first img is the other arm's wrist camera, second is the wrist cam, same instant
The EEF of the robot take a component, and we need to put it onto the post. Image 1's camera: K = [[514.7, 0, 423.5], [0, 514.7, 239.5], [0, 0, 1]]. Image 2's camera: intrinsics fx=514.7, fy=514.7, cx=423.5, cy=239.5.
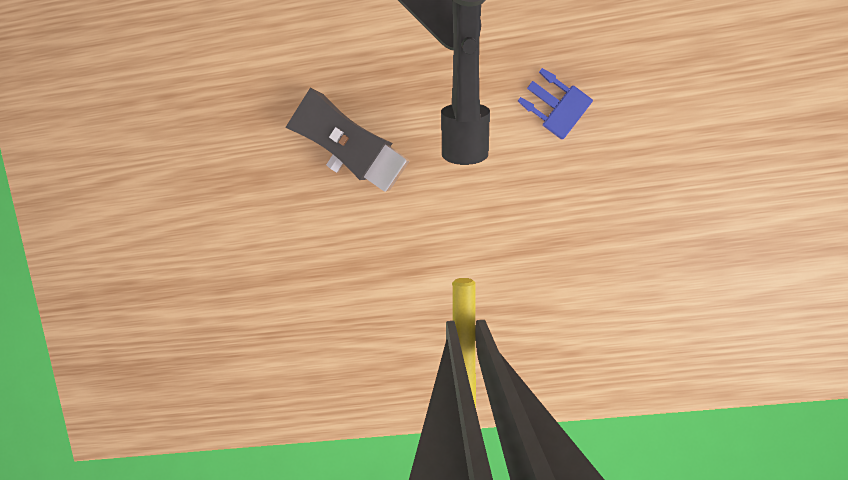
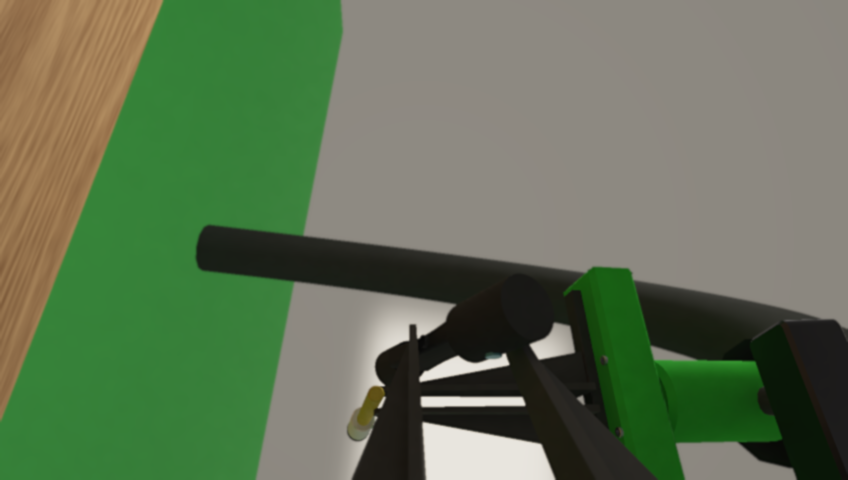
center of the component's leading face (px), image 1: (465,155)
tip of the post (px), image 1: (463,280)
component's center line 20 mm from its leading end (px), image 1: (465,87)
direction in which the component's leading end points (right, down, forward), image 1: [0.04, 0.83, 0.55]
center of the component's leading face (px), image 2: (391,368)
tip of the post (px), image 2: (376,393)
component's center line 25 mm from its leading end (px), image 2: (427,352)
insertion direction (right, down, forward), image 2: [-0.19, 0.48, 0.86]
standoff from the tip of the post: 39 mm
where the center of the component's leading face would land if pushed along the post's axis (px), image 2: (378,392)
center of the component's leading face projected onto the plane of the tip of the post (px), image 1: (465,281)
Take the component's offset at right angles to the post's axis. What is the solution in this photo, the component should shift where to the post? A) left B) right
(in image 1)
A
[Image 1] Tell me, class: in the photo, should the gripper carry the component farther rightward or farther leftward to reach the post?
It should carry it farther leftward.
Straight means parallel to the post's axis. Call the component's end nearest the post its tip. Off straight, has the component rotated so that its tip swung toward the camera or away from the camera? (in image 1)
Away from the camera
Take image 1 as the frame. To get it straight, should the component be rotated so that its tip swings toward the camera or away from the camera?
Toward the camera
